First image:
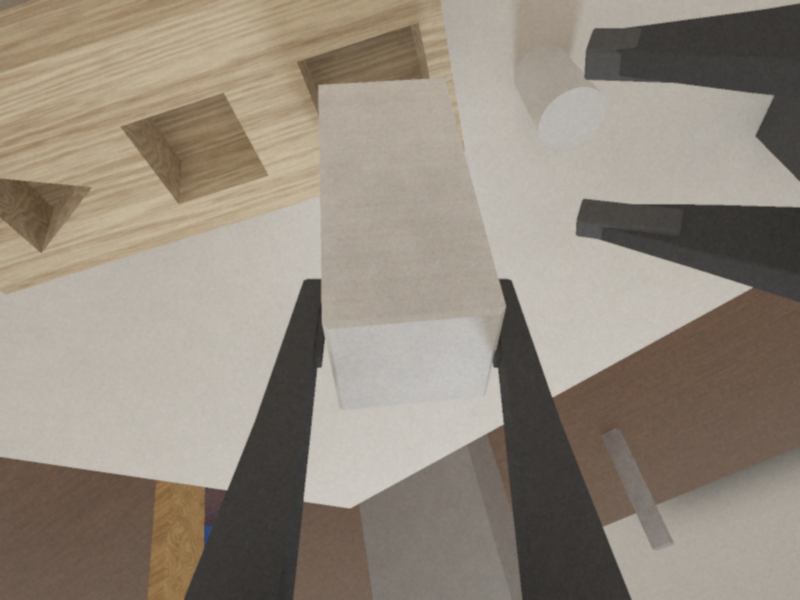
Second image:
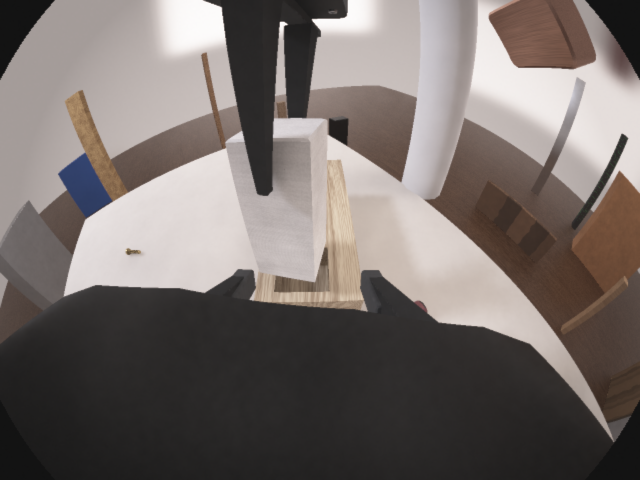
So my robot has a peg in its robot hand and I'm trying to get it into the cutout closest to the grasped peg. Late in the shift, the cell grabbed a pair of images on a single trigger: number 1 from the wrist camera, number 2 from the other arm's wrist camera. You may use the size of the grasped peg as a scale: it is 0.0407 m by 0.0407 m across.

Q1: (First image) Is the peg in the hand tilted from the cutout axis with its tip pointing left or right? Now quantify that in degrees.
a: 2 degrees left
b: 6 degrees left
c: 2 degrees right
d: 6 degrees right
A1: d
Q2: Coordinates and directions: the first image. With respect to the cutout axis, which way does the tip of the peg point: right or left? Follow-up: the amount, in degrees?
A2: 6 degrees right
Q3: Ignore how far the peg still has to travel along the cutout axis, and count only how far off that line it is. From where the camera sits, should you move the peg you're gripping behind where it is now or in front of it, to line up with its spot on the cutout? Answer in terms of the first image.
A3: In front
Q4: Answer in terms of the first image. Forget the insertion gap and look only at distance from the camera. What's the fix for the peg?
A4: Move it toward the camera.
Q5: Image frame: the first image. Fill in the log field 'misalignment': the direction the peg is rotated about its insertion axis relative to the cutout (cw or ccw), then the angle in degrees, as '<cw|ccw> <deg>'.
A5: cw 12
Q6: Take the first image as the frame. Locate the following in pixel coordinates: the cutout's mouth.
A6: (373,97)
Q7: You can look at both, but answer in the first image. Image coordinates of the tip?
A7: (383,132)
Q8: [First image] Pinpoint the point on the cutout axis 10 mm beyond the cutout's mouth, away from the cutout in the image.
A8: (378,112)
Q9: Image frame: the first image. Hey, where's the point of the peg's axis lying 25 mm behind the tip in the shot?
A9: (389,179)
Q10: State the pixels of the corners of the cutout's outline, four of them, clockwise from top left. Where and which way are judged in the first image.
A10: (296,61), (418,22), (439,127), (336,159)
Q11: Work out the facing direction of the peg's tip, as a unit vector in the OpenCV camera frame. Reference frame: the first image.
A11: [-0.11, -0.78, 0.61]
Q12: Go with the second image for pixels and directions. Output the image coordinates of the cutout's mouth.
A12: (302,268)
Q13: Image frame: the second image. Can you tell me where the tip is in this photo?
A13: (294,257)
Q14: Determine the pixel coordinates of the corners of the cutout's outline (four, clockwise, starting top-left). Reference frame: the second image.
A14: (278,248), (327,247), (329,291), (273,292)
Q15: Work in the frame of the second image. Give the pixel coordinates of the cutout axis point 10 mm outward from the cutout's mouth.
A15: (301,261)
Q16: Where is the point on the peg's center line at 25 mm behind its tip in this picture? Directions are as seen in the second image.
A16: (291,232)
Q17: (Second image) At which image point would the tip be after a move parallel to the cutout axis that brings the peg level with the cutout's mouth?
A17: (296,268)
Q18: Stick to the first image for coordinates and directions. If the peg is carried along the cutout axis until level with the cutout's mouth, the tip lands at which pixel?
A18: (376,108)
